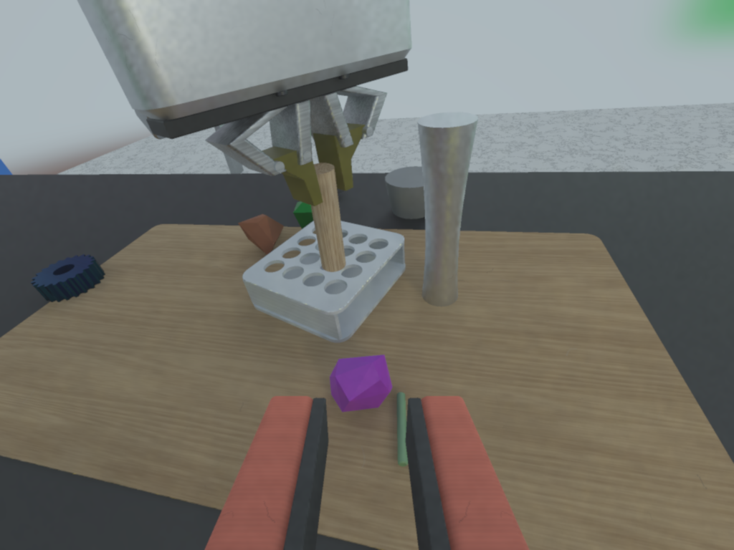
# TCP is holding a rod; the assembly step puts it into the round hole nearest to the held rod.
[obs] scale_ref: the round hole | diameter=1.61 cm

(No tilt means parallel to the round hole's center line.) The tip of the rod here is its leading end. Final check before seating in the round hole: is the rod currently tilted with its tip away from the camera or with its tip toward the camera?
It is tilted with its tip 1.9° away from the camera.
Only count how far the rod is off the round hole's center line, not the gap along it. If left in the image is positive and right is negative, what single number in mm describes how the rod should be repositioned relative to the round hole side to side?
+1.7 mm
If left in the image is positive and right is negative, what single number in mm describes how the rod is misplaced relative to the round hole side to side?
-1.7 mm
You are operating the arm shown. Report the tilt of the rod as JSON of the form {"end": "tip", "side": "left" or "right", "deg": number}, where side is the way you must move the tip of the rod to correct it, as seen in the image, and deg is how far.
{"end": "tip", "side": "right", "deg": 2.2}
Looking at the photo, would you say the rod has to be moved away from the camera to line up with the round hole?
Yes
